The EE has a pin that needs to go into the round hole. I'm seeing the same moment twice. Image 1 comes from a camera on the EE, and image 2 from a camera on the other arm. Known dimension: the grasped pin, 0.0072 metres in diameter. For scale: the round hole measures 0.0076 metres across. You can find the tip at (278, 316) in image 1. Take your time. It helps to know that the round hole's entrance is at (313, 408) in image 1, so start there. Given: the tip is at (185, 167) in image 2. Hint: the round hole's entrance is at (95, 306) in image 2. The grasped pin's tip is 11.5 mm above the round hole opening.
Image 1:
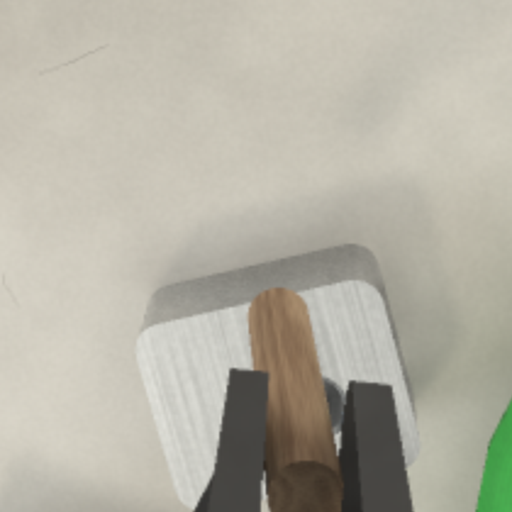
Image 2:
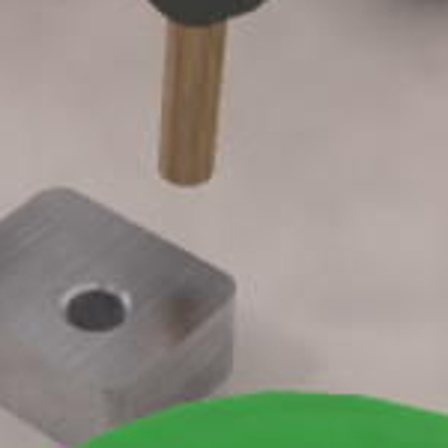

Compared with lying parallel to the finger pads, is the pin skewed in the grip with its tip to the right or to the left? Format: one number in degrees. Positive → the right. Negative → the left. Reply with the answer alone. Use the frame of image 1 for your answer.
-5
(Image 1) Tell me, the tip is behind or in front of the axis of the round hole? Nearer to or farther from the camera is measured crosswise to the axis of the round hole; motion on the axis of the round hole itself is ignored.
In front
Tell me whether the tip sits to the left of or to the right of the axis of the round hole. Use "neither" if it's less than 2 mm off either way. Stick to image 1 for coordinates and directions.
Left
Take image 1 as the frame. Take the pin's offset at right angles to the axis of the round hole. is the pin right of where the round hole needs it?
no
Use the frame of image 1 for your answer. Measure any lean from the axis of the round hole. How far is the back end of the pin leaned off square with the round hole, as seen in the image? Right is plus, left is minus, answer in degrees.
5°
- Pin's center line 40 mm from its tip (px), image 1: (306, 495)
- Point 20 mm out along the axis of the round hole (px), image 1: (314, 487)
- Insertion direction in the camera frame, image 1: [0.08, -0.16, 0.98]
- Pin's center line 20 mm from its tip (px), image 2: (195, 46)
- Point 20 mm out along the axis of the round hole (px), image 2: (95, 180)
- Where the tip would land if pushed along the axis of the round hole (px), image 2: (183, 236)
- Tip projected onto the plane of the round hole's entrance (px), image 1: (280, 280)
